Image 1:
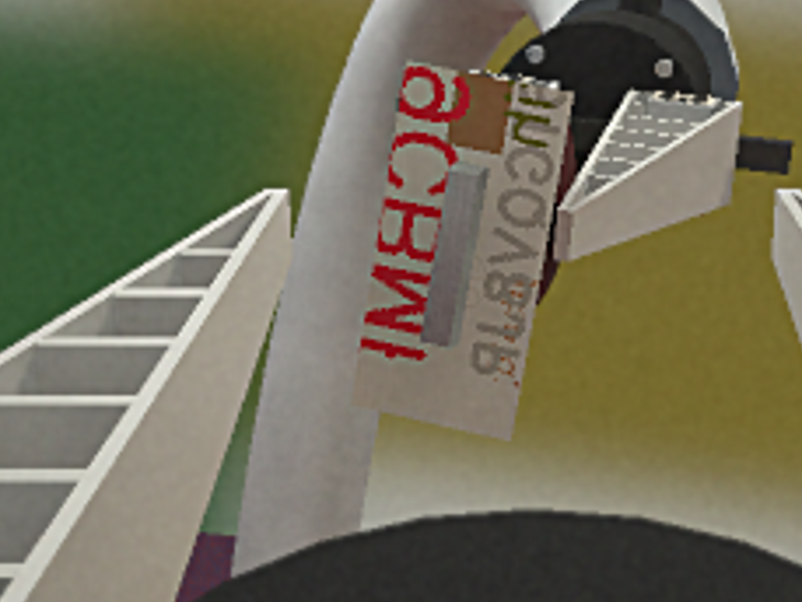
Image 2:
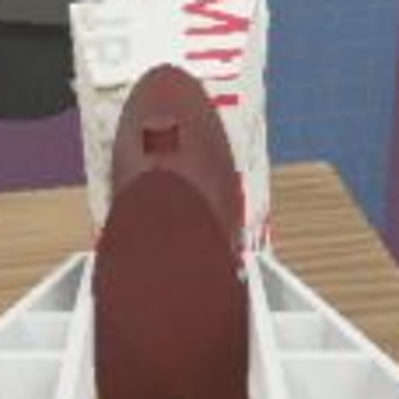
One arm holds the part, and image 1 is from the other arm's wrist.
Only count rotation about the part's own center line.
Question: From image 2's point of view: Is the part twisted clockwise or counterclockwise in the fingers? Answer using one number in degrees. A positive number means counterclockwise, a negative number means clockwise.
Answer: 4
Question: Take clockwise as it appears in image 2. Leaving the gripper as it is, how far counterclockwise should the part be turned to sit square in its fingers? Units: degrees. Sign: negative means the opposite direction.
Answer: -4
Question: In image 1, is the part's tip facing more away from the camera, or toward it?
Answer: Toward
